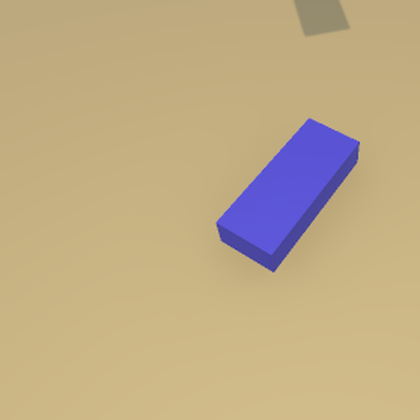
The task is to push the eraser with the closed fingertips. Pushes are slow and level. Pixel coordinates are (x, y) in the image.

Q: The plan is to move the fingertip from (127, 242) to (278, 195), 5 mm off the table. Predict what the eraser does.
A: It slides, and turns counterclockwise by about 25° (seen from above).
